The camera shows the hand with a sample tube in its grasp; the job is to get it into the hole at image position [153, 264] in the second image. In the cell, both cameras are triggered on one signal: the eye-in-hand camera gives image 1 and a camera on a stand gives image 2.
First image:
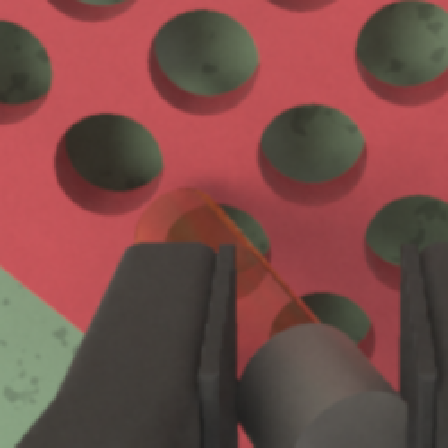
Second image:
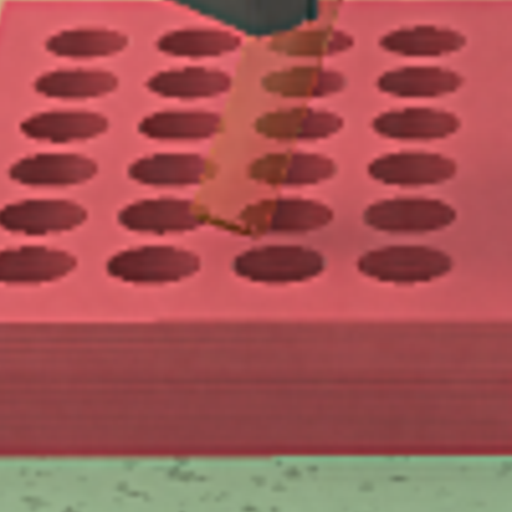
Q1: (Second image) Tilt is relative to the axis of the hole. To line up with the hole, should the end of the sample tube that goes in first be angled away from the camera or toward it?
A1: away
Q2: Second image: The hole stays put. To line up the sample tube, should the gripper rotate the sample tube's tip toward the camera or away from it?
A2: Rotate the tip 14.5° away from the camera.
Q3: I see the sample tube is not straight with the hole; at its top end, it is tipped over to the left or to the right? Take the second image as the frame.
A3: It is tipped to the right.
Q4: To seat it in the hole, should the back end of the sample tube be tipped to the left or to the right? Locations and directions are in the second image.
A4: left
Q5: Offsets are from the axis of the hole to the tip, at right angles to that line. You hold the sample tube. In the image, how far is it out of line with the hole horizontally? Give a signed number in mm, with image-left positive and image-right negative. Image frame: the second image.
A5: -10 mm
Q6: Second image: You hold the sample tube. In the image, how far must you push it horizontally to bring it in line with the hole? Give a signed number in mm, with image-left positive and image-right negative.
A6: +10 mm
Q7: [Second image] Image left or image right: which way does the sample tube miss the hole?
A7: Image right
